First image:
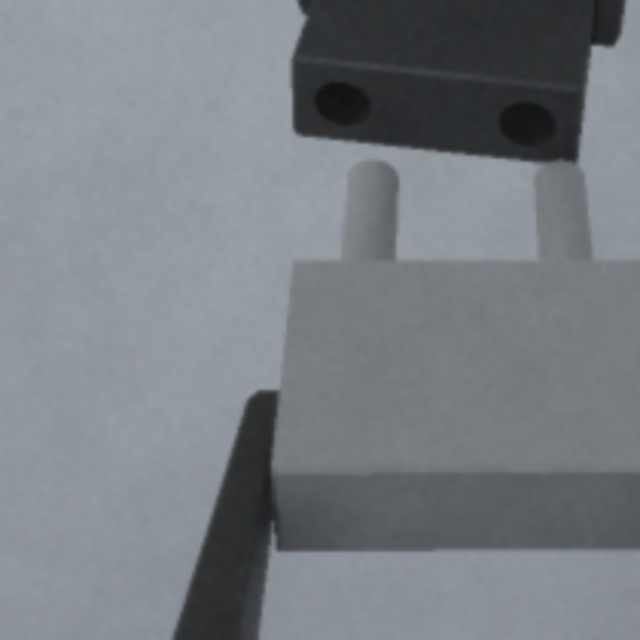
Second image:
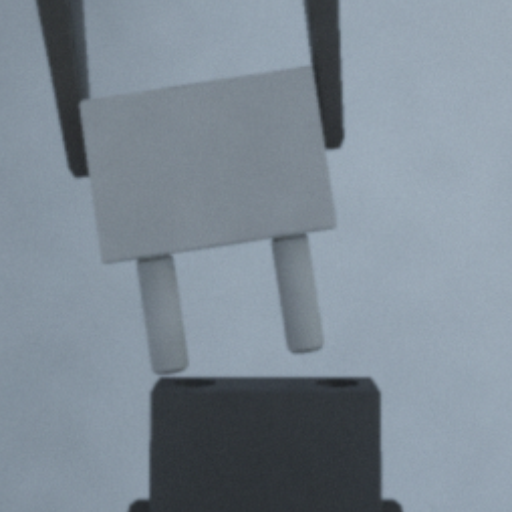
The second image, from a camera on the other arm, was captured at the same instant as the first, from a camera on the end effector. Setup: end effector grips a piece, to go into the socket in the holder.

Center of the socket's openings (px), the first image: (434, 114)
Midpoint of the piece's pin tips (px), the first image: (466, 175)
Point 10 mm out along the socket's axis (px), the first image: (417, 186)
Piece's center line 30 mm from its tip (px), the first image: (470, 431)
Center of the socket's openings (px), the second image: (265, 382)
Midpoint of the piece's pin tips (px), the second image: (239, 361)
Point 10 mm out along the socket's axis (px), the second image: (265, 304)
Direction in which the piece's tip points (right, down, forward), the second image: [0.15, 0.98, -0.09]
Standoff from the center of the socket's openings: 1.9 mm
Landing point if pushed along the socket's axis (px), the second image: (239, 375)
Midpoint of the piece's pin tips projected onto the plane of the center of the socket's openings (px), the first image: (468, 162)
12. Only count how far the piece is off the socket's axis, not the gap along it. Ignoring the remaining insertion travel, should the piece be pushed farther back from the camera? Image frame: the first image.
No.
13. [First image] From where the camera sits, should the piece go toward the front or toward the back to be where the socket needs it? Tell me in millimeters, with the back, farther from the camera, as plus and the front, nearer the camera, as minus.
-5.2 mm
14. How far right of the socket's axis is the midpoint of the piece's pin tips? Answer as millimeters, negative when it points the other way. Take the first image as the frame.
4.4
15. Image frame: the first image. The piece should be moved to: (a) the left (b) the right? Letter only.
a
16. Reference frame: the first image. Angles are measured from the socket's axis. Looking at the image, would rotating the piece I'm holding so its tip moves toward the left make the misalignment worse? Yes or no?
Yes
